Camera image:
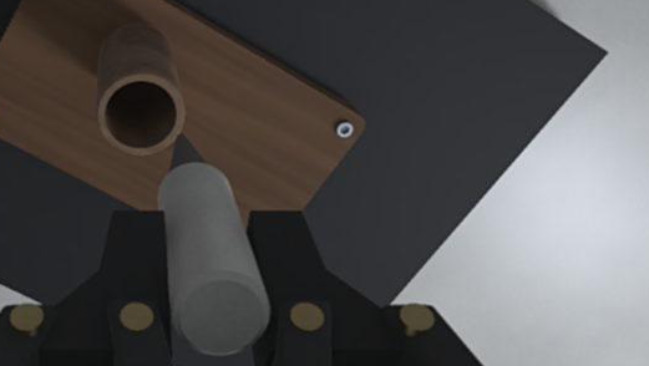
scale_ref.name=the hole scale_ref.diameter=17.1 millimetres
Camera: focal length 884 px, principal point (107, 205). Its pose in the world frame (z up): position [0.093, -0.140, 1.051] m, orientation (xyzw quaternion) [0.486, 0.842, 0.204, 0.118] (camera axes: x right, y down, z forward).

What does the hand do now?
Tilt the held nozzle's back end 5° away from the viewer, pivoting on its tip. Shift the held nozzle 8.3 mm to the left. Then push it straight in.
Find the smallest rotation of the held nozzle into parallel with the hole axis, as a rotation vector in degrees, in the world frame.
[-3, 4, 0]
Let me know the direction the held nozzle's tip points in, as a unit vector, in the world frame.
[0.07, 0.05, -1.00]
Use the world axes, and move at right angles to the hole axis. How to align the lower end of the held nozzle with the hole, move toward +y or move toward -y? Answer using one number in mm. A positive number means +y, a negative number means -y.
-6.1
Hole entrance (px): (140, 115)
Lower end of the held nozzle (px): (181, 138)
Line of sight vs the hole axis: 22°
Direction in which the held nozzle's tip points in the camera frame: [0.01, -0.38, 0.92]
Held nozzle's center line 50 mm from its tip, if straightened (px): (203, 255)
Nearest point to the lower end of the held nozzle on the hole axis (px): (143, 146)
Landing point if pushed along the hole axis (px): (175, 108)
